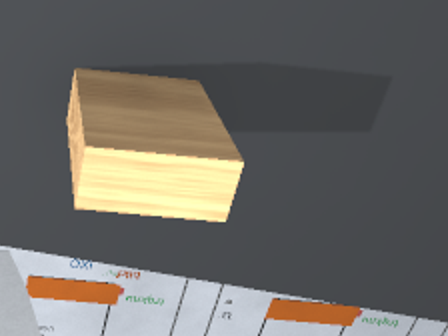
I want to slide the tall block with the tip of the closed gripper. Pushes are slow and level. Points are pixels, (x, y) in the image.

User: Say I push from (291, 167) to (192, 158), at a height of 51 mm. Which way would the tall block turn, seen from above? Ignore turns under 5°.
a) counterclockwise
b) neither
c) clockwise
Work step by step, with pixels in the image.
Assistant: In the image, it goes mostly left.
The center of mass is at (143, 137). Projected to the push's height, it's at (147, 150).
The push's line passes through the center of mass.
Pushing left, through the center of mass, slides it with almost no turn.
Answer: b
